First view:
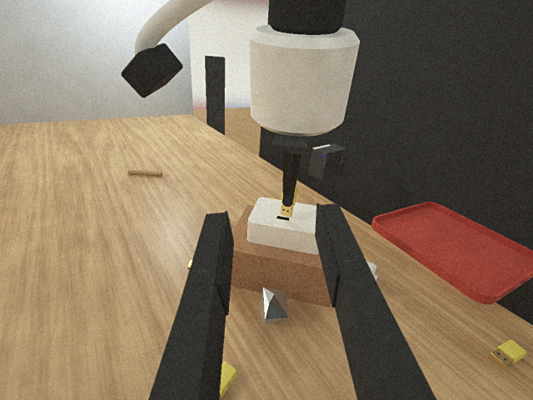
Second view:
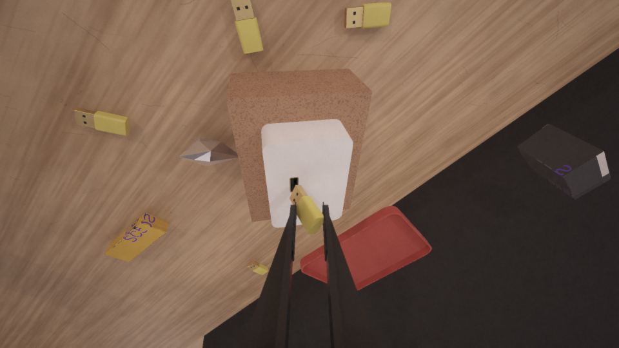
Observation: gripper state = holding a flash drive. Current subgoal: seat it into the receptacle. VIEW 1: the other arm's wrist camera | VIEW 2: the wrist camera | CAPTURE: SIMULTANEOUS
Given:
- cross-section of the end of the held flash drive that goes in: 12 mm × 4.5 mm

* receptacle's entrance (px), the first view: (283, 218)
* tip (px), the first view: (285, 215)
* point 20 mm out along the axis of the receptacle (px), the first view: (285, 201)
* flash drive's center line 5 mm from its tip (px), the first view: (286, 210)
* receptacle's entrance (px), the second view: (294, 184)
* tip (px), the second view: (295, 191)
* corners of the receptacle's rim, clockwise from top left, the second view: (290, 178), (297, 177), (297, 191), (290, 191)
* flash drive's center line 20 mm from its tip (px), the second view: (308, 212)
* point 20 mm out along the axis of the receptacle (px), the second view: (298, 206)
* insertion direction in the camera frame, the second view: [-0.18, -0.63, 0.75]
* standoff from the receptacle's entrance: 4 mm
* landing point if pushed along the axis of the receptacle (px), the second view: (294, 187)
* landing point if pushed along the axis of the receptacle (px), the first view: (285, 218)
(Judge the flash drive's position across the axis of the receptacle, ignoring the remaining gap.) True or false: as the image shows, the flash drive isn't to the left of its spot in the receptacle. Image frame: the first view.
True
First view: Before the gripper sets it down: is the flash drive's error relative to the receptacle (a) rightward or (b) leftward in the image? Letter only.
a
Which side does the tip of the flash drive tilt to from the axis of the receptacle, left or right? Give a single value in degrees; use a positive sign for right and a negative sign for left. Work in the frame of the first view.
-3
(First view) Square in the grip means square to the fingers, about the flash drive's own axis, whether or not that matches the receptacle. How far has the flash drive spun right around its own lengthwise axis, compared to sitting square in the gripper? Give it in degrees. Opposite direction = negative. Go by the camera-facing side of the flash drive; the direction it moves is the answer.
-26
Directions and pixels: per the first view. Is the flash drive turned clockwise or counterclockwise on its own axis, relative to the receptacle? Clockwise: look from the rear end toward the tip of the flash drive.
clockwise
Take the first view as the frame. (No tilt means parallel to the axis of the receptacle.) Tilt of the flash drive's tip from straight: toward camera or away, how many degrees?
Toward, 16°
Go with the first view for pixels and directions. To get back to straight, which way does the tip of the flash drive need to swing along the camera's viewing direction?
Away from the camera
